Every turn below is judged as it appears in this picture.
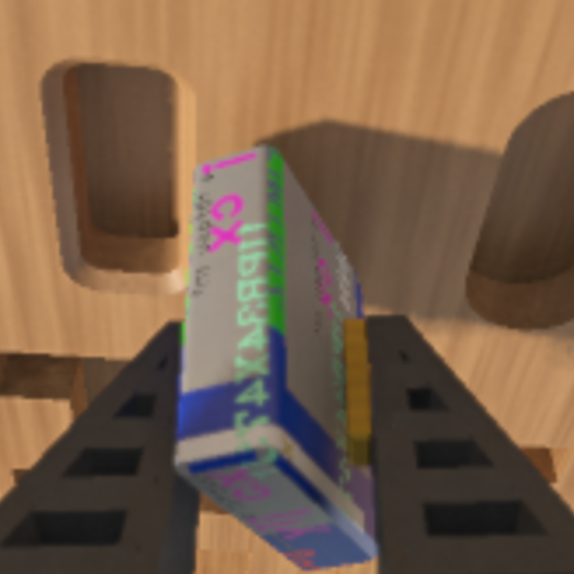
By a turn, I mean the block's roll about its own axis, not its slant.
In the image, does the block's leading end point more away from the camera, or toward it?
away

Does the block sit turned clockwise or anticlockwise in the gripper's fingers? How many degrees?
anticlockwise, 20 degrees

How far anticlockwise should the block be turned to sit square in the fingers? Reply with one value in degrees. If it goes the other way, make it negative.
-20
